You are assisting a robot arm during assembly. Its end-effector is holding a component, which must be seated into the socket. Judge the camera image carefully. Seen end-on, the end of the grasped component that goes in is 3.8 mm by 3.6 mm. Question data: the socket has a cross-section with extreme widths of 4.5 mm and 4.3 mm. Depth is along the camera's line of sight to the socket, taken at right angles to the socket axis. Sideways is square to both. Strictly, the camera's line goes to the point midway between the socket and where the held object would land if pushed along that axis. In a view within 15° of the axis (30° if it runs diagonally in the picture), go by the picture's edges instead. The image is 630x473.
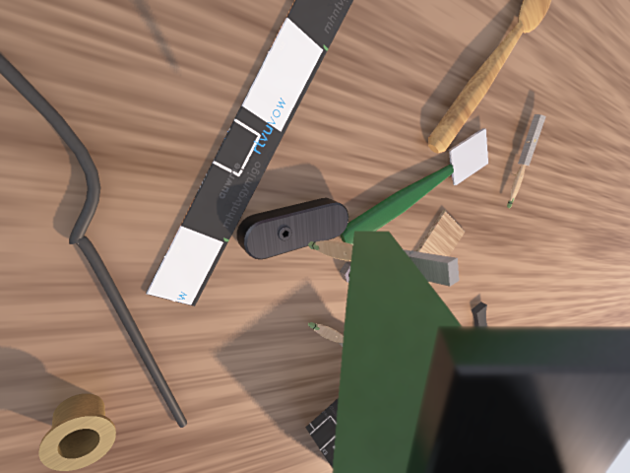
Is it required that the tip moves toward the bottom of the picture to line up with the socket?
yes

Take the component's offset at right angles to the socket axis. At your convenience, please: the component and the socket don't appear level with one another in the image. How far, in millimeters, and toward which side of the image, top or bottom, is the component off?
Toward the top, 3 mm

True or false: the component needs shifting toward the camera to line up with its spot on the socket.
False

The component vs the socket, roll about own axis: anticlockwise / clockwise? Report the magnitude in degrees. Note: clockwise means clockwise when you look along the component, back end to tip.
Can't tell exactly from this view: probably between 20° clockwise and 22° anticlockwise. A closer look or another angle would help.

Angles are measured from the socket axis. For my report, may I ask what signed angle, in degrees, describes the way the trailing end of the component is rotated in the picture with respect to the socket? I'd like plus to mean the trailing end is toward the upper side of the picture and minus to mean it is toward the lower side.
+14°

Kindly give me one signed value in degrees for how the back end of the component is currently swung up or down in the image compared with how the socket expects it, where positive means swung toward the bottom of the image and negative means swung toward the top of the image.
-14°
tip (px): (309,244)
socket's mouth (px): (285,234)
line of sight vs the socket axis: 33°
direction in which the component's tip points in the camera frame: [-0.61, -0.10, 0.79]
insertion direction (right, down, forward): [-0.51, -0.33, 0.80]
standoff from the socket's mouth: 29 mm
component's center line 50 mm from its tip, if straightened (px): (371,287)
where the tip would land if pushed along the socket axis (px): (284,227)
